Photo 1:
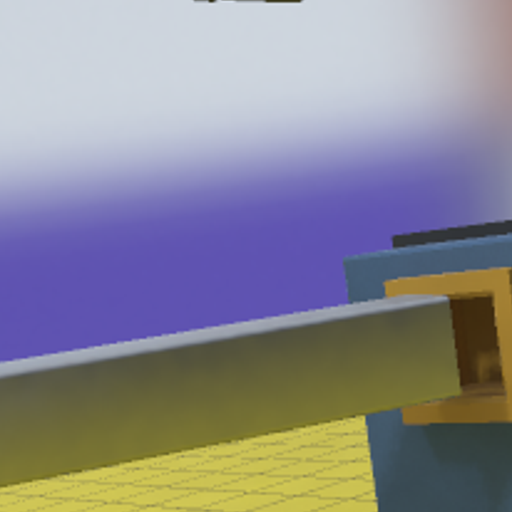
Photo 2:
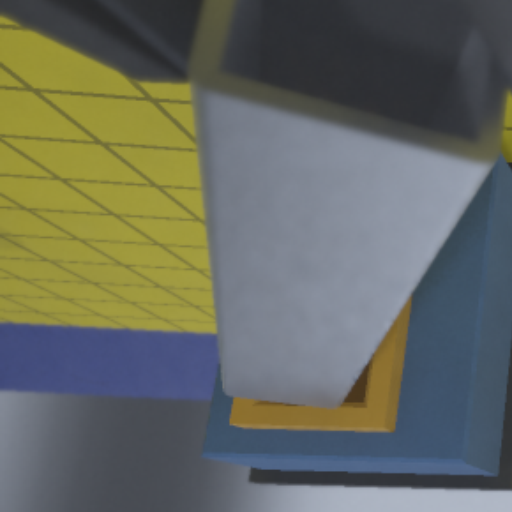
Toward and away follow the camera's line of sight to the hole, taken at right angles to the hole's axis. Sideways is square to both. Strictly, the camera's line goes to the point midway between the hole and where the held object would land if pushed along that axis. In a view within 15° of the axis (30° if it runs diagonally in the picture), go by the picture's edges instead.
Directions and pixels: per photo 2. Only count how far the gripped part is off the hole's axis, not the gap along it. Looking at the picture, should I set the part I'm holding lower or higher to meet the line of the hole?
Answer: higher

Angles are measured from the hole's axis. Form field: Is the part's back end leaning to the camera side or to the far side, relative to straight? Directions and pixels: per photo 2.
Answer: The back end leans 28° to the camera side.

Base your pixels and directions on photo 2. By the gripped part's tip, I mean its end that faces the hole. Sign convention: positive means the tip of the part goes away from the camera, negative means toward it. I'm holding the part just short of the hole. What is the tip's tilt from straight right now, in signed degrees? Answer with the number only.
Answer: 28
